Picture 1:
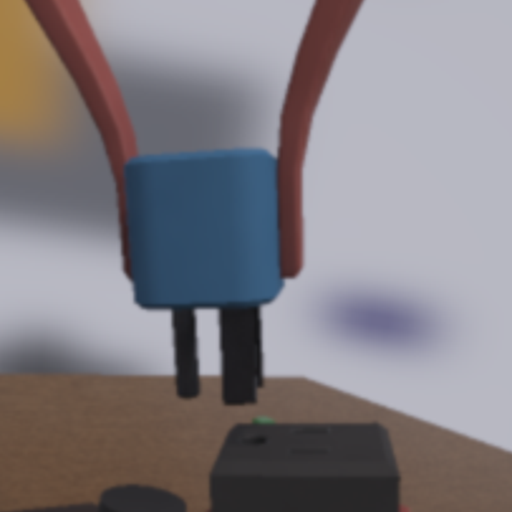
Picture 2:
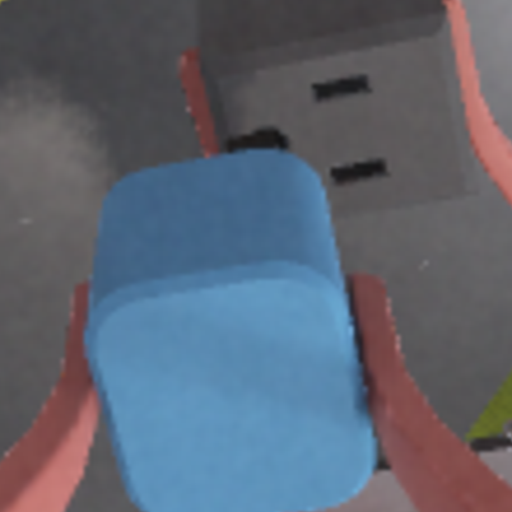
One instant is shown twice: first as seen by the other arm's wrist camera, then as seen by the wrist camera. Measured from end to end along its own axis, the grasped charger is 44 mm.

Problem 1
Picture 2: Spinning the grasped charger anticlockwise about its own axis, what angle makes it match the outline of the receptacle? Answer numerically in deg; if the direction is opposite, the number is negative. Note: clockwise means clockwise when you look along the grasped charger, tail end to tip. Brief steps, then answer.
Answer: Across its tip, its midline runs from (160, 199) to (284, 177)
Matched to the receptacle, that would run from (160, 199) to (284, 176)
So it's rolled about 1° clockwise
=> 1
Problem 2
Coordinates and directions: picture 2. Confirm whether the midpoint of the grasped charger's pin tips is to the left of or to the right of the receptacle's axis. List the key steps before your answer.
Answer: Tip at (222, 188), receptacle at (311, 138)
Gap along the axis ≈ 8.9 mm
Pushed straight in, it lands at (220, 156)
Its miss has a component of 91.6 px to the left
Scale that way ≈ 7.45 px/mm
Offset = 91.6 / 7.45 = 12.3 mm
=> left
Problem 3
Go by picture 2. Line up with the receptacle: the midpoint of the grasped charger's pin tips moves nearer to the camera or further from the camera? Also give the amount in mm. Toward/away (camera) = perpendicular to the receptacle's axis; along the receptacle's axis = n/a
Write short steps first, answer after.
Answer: Picture 2: tip at (222, 188), receptacle at (311, 138)
Picture 1: tip at (218, 396), receptacle at (283, 439)
Let g be the gap along the axis, d the offset away from picture 2's camera, and s the offset to the right in picture 2
s ≈ -12.3 mm
In picture 2 it looks 4.5 mm out along the axis: 0.45 g + 0.89 d + 0.07 s = 4.5
In picture 1 it looks 8.7 mm out along the axis: 0.95 g - 0.3 d - 0.05 s = 8.7
Solving: g = 9.0 mm, d = 1.5 mm
=> 1.5 mm nearer
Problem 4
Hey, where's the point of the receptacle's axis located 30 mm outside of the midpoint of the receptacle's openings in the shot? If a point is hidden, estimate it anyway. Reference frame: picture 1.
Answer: (278, 284)
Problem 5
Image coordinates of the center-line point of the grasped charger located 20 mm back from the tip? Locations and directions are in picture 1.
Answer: (212, 292)
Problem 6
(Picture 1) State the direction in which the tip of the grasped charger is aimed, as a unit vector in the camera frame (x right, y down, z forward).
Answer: [0.05, 0.97, 0.22]
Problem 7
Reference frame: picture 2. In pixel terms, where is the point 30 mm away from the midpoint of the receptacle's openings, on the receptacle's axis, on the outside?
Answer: (333, 257)
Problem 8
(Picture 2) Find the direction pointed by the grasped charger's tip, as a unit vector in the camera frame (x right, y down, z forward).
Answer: [0.07, -0.35, 0.93]
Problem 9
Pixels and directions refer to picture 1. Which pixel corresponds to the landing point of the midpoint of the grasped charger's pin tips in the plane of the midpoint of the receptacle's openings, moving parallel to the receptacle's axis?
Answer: (220, 440)
